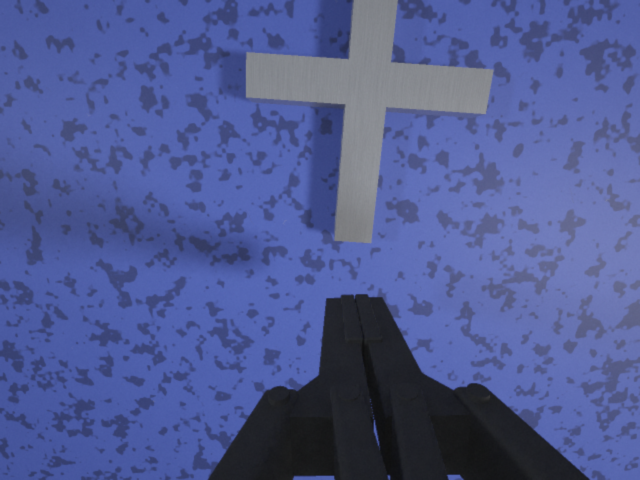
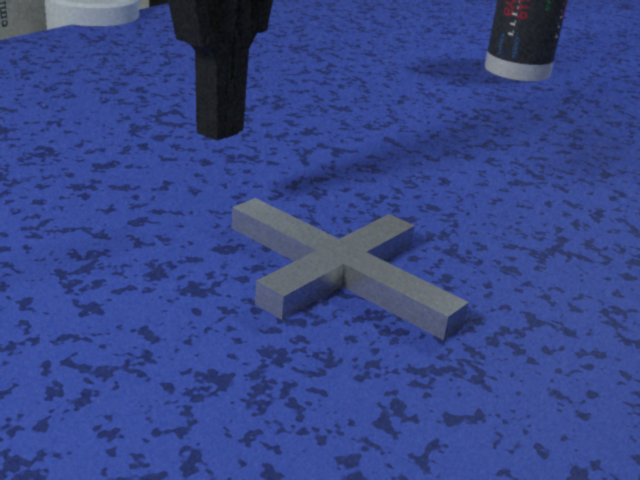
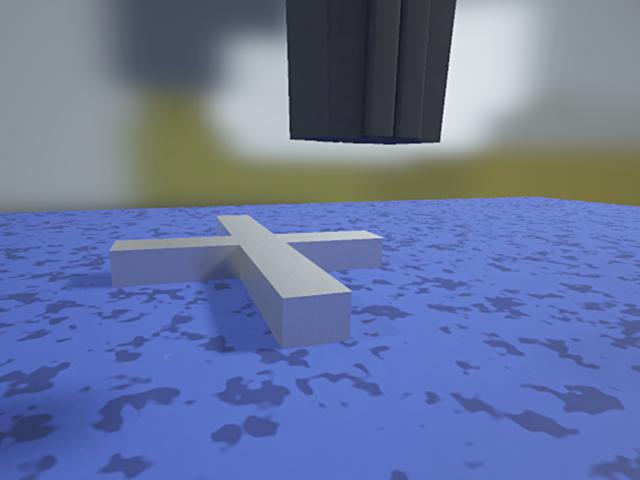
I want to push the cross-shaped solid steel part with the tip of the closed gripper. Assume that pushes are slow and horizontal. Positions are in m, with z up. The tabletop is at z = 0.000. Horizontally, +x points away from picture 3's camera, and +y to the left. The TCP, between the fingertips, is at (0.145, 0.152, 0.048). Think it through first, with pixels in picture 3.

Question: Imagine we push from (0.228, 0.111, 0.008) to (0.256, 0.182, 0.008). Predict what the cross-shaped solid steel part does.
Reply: Center of mass: (258, 254)
Path: (438, 257) to (269, 239)
Looking along the push, its line passes 0.024 m right of the center of mass.
Pushing on the right turns it counterclockwise.
Answer: It slides, and turns counterclockwise by about 40° (seen from above).
